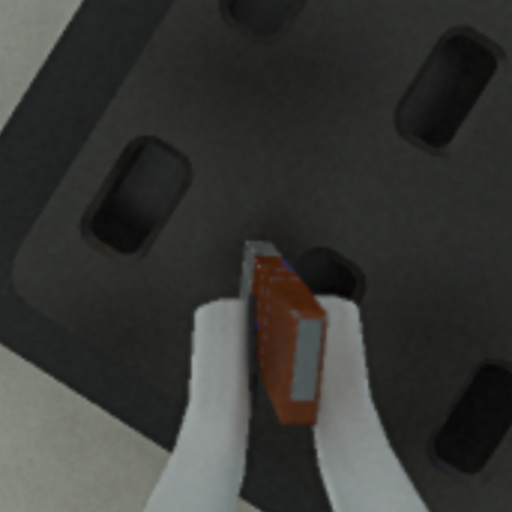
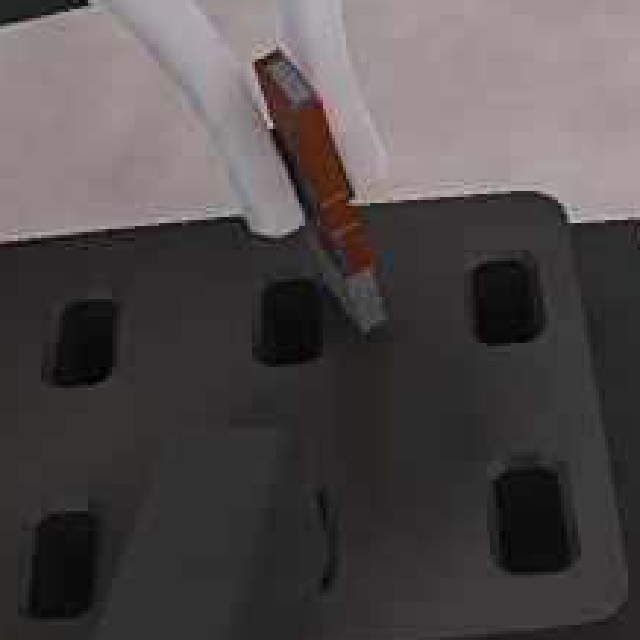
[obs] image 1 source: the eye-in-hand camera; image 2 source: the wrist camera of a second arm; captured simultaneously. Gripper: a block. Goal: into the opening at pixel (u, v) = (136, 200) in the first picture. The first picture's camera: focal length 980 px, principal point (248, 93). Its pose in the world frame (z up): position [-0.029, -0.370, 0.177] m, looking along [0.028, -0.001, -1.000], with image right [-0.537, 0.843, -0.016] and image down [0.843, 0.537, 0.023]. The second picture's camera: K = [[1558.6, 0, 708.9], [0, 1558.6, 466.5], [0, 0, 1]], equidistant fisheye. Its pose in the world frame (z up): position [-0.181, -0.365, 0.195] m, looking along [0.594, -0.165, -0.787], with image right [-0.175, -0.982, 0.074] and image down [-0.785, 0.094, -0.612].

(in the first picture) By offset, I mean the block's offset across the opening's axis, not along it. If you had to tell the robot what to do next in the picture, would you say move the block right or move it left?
I'd say move it left.

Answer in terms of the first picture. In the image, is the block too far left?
No

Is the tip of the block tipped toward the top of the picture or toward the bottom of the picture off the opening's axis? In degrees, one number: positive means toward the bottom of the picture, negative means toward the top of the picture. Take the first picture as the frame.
0

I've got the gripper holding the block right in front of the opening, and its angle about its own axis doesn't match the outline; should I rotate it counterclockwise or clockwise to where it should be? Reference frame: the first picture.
Rotate it 26° clockwise.

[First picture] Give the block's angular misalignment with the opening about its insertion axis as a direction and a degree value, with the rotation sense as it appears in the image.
anticlockwise 26 deg

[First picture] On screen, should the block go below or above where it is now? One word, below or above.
above

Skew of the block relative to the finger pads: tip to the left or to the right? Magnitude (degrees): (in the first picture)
left, 8 degrees

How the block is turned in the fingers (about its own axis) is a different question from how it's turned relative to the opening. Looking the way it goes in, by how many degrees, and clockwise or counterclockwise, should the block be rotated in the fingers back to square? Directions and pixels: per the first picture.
It should be rotated 8° counterclockwise back to square.

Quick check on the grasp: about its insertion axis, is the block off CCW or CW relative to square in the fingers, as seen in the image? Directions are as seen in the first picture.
CW

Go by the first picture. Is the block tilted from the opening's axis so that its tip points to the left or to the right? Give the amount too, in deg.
left, 8 degrees

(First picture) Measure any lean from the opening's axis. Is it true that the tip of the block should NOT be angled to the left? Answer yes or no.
yes
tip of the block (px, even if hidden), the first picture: (253, 280)
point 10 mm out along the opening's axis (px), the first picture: (128, 208)
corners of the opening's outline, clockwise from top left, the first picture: (141, 137), (190, 168), (130, 263), (82, 231)
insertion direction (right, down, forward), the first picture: [0.02, -0.02, 1.00]
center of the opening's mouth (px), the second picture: (503, 295)
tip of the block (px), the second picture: (355, 302)
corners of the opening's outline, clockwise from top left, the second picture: (468, 257), (527, 252), (539, 335), (477, 340)
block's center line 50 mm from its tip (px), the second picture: (288, 86)
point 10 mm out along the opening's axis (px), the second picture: (501, 252)
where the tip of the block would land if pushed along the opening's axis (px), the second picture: (356, 305)
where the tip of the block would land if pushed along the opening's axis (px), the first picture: (253, 279)
